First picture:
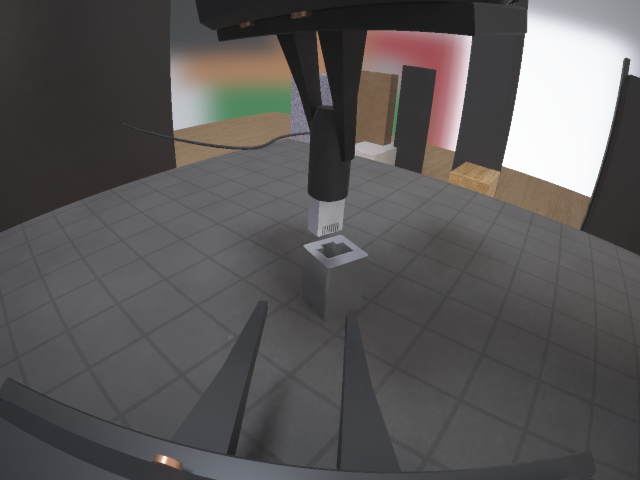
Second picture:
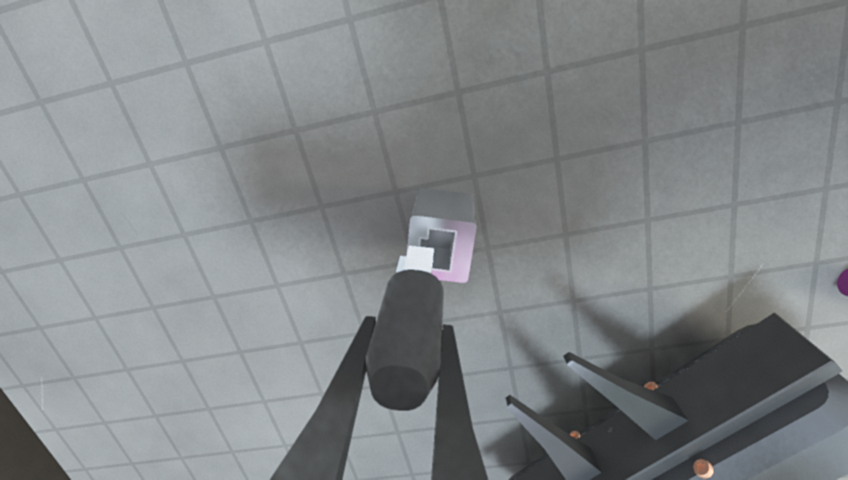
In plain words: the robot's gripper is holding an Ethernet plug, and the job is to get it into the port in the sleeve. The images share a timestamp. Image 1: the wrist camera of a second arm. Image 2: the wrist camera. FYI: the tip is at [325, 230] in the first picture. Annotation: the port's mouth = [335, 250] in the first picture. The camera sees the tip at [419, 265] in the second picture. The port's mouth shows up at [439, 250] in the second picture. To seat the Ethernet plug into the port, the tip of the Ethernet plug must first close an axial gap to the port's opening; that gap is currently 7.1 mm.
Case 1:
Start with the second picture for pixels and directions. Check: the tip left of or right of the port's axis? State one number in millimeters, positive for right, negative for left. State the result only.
-5.0
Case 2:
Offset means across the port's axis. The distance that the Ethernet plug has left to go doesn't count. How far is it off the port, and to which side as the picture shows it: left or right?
5.0 mm to the left
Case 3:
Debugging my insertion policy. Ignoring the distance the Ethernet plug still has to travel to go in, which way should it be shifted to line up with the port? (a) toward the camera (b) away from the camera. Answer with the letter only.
a
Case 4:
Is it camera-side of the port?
No.
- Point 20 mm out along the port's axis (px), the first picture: [339, 203]
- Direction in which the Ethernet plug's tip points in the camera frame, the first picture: [-0.06, 0.87, 0.50]
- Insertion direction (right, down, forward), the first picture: [-0.06, 0.87, 0.50]
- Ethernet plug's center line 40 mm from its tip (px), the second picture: [403, 362]
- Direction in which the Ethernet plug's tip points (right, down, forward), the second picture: [0.07, -0.40, 0.91]
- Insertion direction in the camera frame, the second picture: [0.07, -0.40, 0.91]
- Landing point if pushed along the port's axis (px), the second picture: [421, 254]
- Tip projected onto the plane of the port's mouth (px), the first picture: [323, 245]
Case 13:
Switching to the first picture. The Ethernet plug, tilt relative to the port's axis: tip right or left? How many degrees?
0 degrees
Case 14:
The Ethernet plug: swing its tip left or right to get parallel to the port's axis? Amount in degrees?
0 degrees
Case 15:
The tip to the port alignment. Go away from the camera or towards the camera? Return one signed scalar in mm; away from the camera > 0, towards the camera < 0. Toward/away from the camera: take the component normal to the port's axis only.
-2.7
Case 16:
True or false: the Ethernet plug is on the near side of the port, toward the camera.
False
